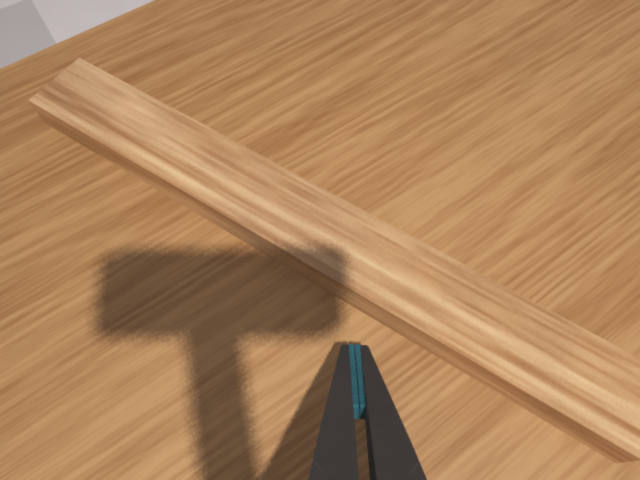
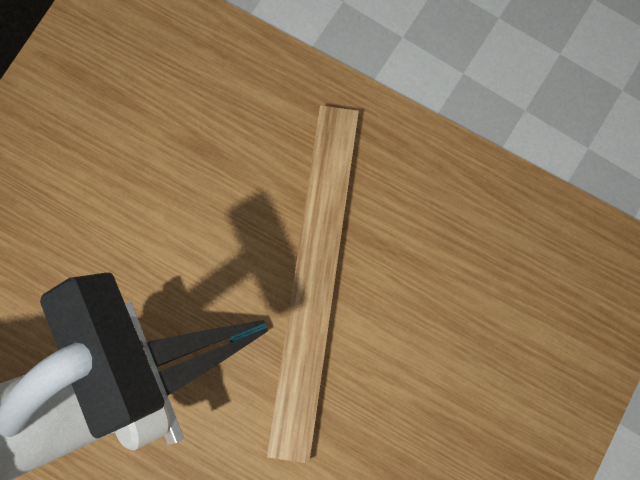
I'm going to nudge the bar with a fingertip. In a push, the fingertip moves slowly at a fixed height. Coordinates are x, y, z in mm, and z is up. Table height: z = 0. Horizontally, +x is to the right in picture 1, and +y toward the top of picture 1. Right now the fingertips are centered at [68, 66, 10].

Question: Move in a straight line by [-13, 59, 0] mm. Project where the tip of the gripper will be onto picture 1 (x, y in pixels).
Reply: [314, 198]

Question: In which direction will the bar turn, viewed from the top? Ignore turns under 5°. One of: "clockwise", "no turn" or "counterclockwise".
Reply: counterclockwise
